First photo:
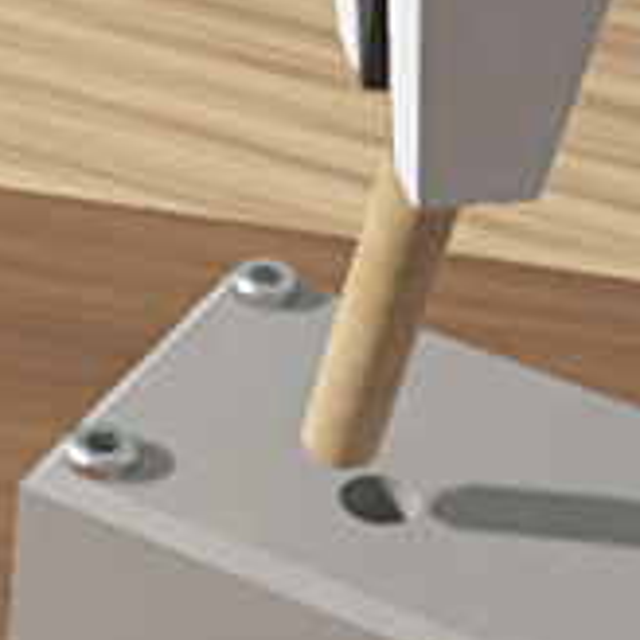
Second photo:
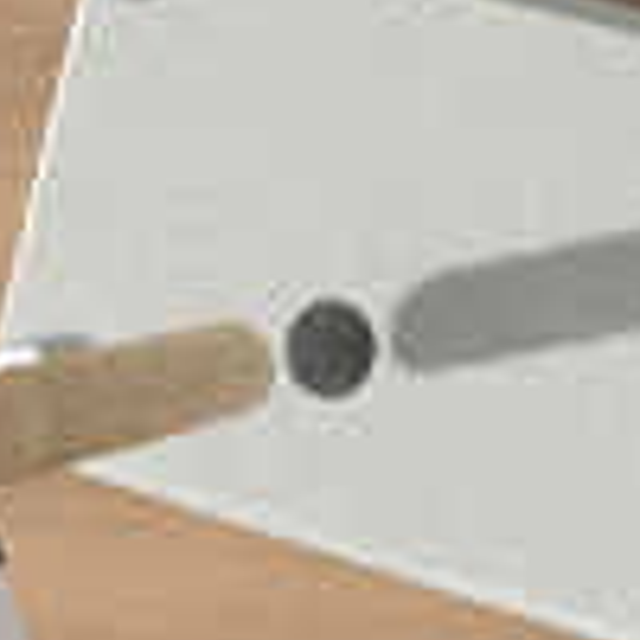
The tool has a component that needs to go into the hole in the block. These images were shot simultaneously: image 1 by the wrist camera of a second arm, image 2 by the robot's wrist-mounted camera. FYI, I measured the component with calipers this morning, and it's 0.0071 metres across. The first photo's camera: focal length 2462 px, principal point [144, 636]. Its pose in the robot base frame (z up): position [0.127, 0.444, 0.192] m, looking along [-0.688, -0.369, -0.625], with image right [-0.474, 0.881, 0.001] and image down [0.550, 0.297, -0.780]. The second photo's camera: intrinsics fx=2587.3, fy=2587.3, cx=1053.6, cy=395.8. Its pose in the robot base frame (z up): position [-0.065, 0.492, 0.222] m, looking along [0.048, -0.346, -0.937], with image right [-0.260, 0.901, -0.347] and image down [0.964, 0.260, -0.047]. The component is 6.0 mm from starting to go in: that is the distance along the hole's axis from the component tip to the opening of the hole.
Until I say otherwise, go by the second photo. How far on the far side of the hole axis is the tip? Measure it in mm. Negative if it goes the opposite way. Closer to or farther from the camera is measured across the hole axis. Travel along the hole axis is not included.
4.2
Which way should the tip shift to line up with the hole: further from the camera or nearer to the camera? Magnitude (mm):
Nearer, 4.2 mm
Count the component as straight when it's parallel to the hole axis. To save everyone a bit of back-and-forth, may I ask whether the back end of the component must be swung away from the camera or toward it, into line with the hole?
Away
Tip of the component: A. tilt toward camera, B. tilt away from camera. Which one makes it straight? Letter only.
A
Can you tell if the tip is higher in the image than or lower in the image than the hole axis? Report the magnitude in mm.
Lower, 1.8 mm
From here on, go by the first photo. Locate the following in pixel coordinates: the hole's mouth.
[378, 499]
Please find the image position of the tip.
[339, 447]
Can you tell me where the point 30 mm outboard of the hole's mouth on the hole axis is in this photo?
[433, 218]
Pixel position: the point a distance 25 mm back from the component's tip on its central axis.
[404, 240]
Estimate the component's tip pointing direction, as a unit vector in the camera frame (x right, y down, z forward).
[-0.15, 0.62, 0.77]
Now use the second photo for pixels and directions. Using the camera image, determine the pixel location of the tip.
[233, 367]
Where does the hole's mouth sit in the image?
[330, 348]
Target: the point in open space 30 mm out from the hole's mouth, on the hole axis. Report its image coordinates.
[79, 330]
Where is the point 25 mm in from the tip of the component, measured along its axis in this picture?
[48, 414]
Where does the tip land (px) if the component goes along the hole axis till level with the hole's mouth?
[278, 369]
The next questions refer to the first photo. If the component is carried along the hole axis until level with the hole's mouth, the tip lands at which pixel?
[330, 499]
